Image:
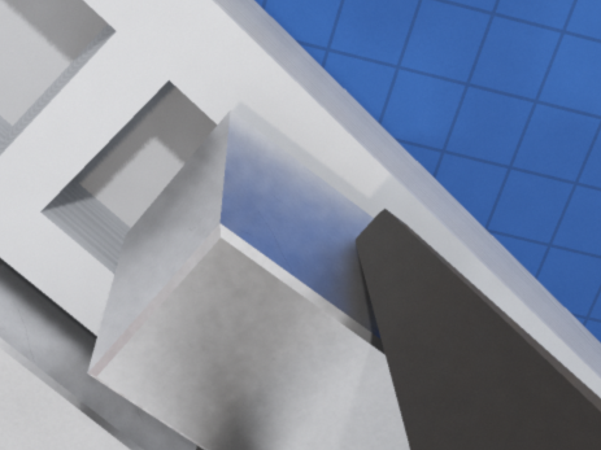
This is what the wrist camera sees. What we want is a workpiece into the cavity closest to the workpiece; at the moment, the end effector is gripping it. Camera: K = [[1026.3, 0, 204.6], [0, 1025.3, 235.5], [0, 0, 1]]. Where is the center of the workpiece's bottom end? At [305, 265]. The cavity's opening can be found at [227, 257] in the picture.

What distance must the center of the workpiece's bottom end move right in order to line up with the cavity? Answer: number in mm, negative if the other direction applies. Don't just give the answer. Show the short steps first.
Leading end at [305, 265], cavity at [227, 257]
Gap along the axis ≈ 8.7 mm
Pushed straight in, it lands at [301, 244]
Its miss has a component of 75.0 px right
Scale that way ≈ 5.7 px/mm
Offset = 75.0 / 5.7 = 13.2 mm
So: -13.2
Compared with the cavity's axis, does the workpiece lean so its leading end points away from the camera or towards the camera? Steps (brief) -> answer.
Leading end at [305, 265]
30 mm back along its center line: [313, 365]
If it were straight, that would be at [324, 357]
The difference has a component of 7.4 px away from the camera
At about 6.11 px/mm, that's 7.4 / 6.11 = 1.2 mm
Its tail end leans asin(1.2 / 30) = 2° that way, so its leading end points towards the camera
So: Towards
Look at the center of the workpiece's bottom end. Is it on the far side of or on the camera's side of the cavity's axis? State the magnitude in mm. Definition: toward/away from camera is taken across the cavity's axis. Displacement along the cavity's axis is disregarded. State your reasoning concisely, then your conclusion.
Leading end at [305, 265], cavity at [227, 257]
Gap along the axis ≈ 8.7 mm
Pushed straight in, it lands at [301, 244]
Its miss has a component of 4.5 px towards the camera
Scale that way ≈ 5.16 px/mm
Offset = 4.5 / 5.16 = 0.9 mm
So: 0.9 mm to the camera's side
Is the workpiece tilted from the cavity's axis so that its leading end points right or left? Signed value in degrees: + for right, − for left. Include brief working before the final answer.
Leading end at [305, 265]
30 mm back along its center line: [313, 365]
If it were straight, that would be at [324, 357]
The difference has a component of 12.0 px left
At about 7.12 px/mm, that's 12.0 / 7.12 = 1.7 mm
Its tail end leans asin(1.7 / 30) = 3° that way, so its leading end points right
So: +3
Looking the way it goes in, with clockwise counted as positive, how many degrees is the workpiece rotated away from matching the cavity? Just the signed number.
-6
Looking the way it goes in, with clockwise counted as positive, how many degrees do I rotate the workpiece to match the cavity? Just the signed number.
+6
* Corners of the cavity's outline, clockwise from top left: [169, 79], [407, 301], [277, 411], [40, 212]
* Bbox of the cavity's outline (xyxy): [40, 79, 407, 411]
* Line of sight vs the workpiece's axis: 28 degrees
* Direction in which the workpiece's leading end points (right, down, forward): [0.05, -0.45, 0.89]
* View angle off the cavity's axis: 25 degrees
